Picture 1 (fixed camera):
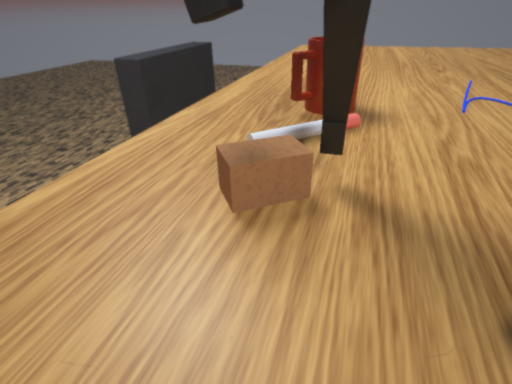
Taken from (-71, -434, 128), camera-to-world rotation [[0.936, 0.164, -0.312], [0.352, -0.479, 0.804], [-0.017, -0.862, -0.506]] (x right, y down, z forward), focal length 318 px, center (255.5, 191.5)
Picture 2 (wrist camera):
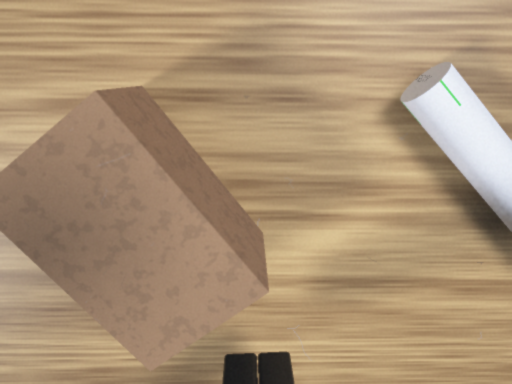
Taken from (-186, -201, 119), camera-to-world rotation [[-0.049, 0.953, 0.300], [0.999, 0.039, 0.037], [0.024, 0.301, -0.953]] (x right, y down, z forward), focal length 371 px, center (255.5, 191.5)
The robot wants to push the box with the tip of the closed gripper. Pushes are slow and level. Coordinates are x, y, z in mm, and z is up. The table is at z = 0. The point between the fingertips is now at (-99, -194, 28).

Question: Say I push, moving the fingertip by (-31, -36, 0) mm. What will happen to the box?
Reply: It slides, and turns clockwise by about 25° (seen from above).

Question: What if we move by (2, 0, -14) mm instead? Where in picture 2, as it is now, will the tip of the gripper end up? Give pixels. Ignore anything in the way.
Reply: (256, 349)
